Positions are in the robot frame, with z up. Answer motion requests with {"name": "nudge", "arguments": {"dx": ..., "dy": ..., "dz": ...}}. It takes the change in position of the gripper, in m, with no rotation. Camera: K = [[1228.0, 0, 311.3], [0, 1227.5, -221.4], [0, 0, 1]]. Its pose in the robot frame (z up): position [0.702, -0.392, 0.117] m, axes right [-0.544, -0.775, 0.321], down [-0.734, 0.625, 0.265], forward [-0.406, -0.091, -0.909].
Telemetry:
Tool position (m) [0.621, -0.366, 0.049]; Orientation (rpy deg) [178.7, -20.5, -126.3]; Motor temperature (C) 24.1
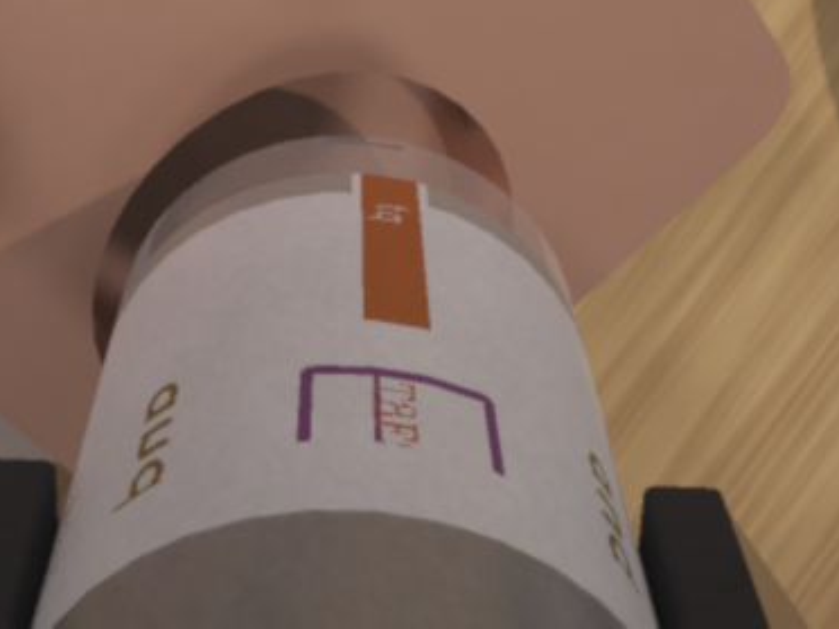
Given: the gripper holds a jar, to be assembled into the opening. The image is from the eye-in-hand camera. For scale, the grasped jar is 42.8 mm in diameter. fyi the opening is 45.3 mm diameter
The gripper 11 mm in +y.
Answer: {"name": "nudge", "arguments": {"dx": 0.000, "dy": 0.011, "dz": 0.000}}
